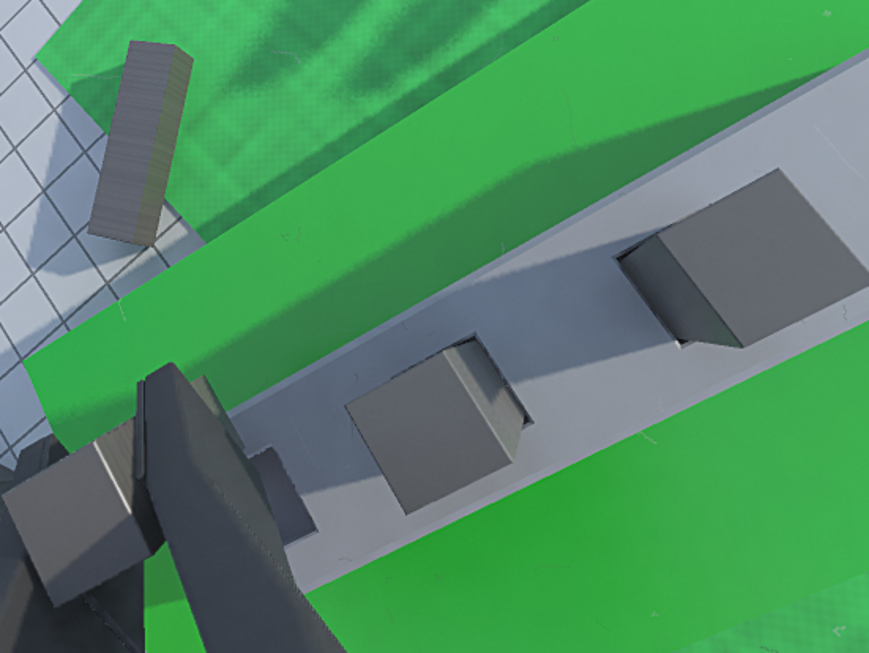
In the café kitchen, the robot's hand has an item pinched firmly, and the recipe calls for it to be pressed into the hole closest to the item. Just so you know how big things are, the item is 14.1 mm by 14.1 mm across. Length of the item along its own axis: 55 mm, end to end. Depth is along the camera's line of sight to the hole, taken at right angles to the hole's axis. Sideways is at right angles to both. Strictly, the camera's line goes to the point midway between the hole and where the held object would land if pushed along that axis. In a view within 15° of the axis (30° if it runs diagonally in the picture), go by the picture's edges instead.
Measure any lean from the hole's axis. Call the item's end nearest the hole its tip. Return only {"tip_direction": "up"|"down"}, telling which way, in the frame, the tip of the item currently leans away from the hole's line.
{"tip_direction": "up"}
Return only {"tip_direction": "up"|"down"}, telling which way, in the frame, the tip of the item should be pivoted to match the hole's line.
{"tip_direction": "down"}
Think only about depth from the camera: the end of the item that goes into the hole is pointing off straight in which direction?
Away from the camera
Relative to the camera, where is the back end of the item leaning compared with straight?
Toward the camera
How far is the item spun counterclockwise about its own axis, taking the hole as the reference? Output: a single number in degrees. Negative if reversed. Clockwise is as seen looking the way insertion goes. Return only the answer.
0
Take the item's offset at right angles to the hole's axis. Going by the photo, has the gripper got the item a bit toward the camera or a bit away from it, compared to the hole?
A bit away from the camera, 1.9 mm.
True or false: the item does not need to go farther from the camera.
True
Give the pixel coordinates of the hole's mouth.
(256, 506)
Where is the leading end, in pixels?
(191, 429)
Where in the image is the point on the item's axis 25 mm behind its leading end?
(150, 463)
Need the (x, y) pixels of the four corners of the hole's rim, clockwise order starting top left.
(201, 484), (271, 446), (315, 530), (242, 568)
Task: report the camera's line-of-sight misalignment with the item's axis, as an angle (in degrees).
19
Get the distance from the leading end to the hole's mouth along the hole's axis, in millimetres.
9.1
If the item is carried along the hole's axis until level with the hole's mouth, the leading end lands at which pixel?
(209, 423)
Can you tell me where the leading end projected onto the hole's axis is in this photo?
(240, 517)
